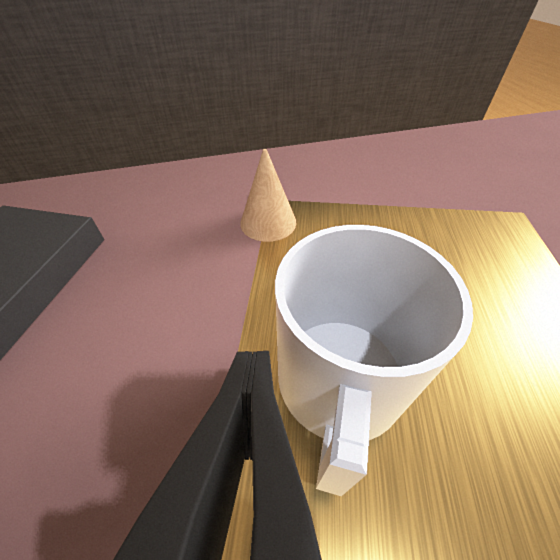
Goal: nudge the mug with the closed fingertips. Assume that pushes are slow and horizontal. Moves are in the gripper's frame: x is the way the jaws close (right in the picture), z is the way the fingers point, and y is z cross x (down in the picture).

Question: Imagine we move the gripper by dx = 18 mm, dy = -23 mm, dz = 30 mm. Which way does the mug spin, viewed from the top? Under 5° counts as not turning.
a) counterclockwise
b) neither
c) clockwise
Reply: c

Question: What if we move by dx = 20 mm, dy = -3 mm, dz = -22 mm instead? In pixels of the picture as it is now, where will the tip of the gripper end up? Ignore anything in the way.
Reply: [310, 404]

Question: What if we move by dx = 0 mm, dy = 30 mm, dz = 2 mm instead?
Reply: [257, 442]
